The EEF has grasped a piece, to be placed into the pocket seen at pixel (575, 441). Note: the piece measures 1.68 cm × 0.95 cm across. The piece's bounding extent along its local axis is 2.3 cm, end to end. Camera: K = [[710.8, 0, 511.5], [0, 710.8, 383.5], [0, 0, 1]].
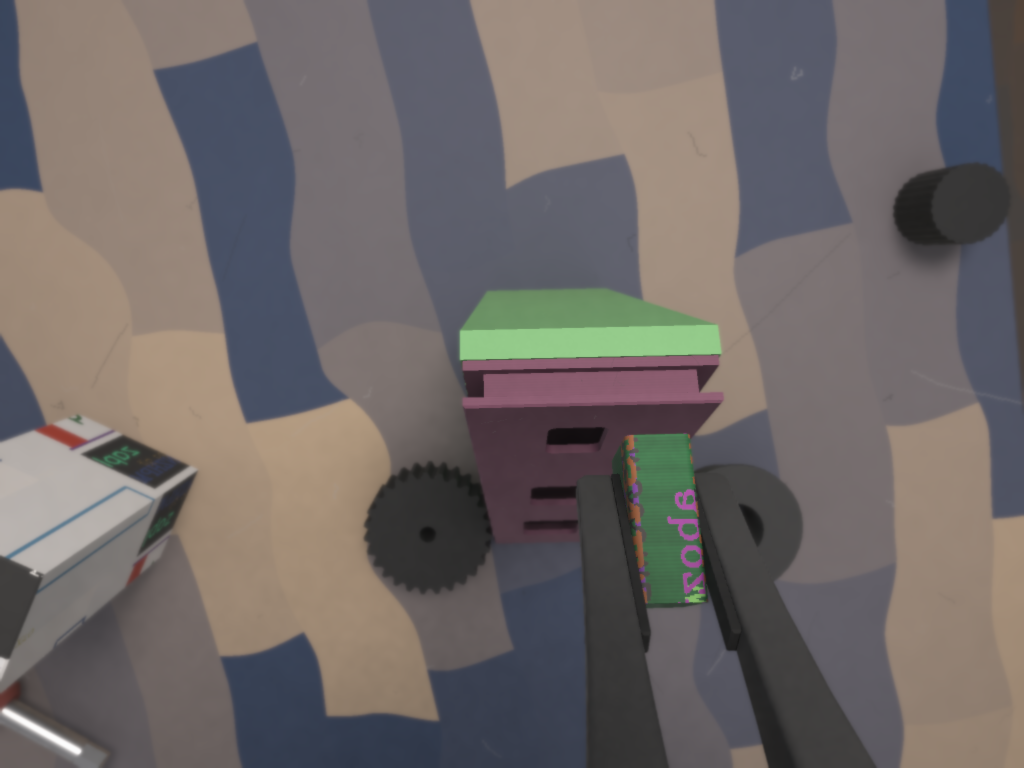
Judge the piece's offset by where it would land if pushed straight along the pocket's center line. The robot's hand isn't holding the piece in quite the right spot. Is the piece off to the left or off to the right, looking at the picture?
It's off to the right.
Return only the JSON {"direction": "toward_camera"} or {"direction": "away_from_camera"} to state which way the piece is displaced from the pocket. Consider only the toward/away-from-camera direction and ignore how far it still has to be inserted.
{"direction": "toward_camera"}
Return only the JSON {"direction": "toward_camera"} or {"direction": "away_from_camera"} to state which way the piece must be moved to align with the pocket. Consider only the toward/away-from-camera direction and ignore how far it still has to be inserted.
{"direction": "away_from_camera"}
